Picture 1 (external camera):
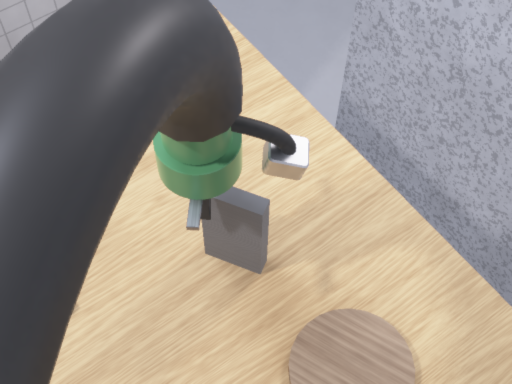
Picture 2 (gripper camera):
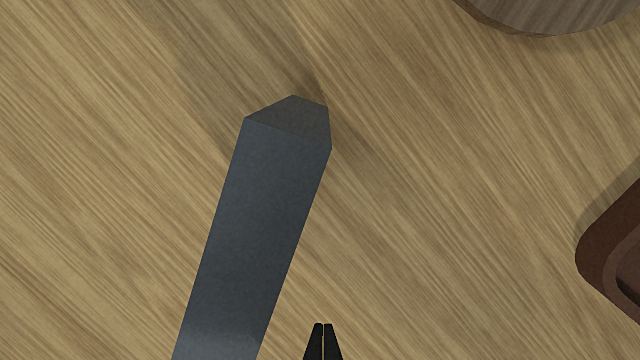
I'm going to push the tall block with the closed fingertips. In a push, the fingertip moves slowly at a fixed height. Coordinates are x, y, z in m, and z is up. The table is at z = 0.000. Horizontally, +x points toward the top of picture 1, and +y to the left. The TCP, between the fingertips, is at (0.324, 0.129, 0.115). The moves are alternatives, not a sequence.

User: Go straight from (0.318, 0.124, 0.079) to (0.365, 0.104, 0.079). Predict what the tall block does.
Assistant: It starts to tip over.

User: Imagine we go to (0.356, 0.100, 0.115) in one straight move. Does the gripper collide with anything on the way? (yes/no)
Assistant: yes
